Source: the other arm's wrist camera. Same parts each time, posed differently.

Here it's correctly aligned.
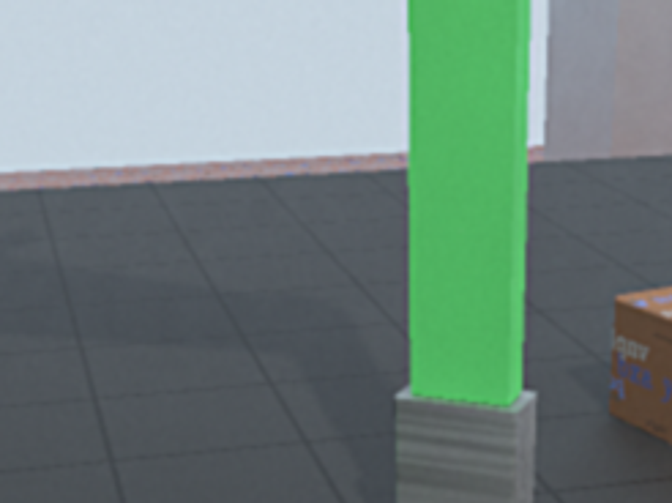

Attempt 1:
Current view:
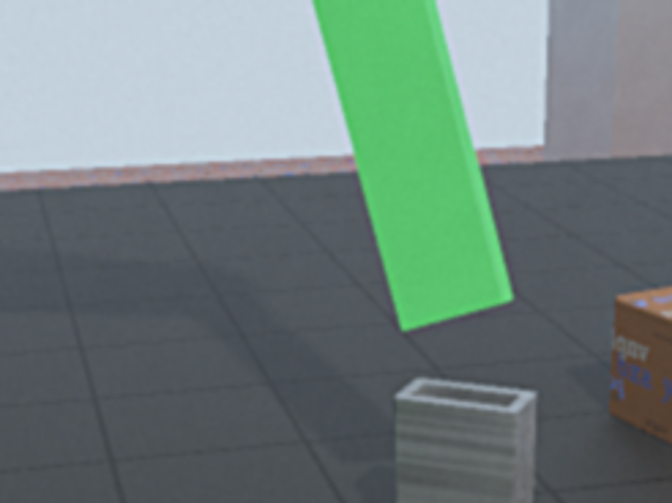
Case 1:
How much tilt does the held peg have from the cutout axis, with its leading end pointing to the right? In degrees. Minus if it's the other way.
16
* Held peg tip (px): (457, 315)
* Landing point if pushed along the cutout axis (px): (457, 403)
